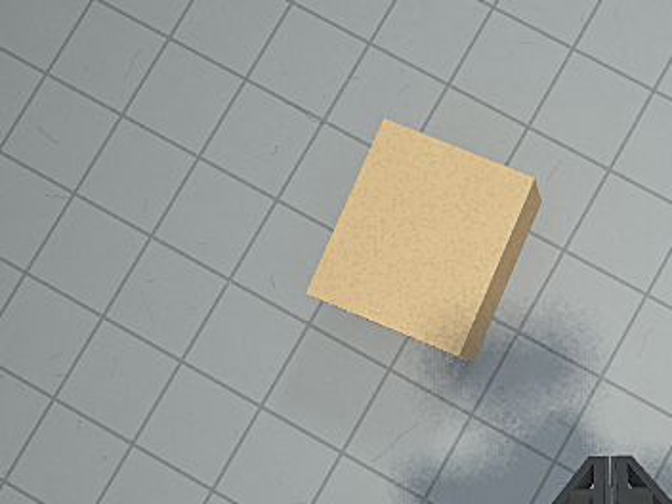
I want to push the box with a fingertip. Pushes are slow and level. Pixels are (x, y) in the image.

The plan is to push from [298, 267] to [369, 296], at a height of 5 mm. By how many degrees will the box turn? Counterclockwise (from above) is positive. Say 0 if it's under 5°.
26

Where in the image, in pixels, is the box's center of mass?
[430, 245]

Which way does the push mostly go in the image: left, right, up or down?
right
